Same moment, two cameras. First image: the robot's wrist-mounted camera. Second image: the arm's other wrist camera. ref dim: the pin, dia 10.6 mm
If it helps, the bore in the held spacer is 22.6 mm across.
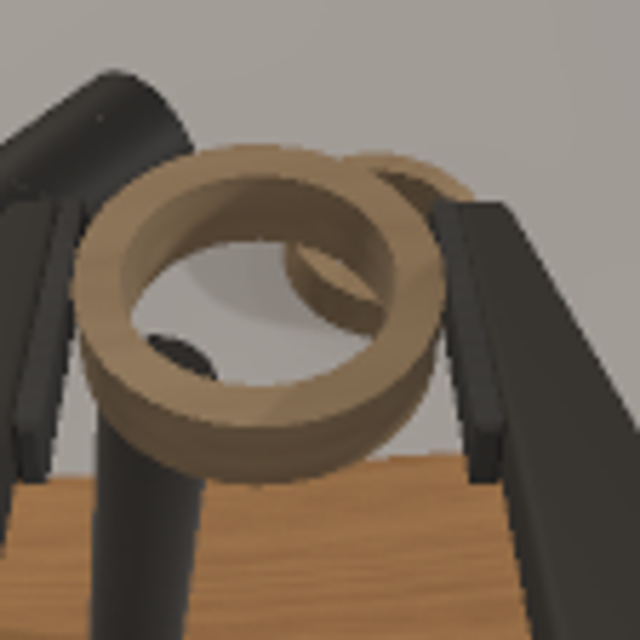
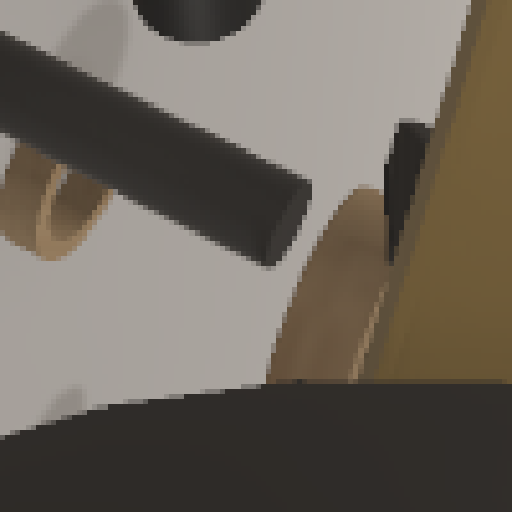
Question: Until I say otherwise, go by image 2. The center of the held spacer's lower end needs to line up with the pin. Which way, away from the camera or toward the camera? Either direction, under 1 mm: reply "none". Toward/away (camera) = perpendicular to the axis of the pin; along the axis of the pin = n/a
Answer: toward
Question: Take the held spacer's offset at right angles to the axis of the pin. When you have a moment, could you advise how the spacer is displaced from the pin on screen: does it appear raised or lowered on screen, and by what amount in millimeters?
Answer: Lowered, 7.6 mm
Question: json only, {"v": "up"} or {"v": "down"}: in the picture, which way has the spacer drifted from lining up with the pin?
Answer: {"v": "down"}
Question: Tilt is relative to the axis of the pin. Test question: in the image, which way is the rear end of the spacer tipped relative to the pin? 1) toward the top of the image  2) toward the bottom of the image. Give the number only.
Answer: 1
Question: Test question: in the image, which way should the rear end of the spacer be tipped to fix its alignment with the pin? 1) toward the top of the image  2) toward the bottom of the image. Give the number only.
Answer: 2
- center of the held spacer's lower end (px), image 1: (258, 338)
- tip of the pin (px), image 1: (157, 382)
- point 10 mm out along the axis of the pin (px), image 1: (164, 308)
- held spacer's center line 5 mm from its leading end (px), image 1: (258, 300)
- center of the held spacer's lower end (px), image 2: (318, 317)
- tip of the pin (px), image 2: (289, 225)
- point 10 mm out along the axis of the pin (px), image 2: (372, 265)
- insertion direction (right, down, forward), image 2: [-0.89, -0.41, 0.19]
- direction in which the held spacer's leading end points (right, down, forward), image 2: [-0.93, -0.31, 0.21]
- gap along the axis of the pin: 6.7 mm
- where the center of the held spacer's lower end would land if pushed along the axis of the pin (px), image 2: (264, 290)
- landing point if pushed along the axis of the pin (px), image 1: (250, 386)
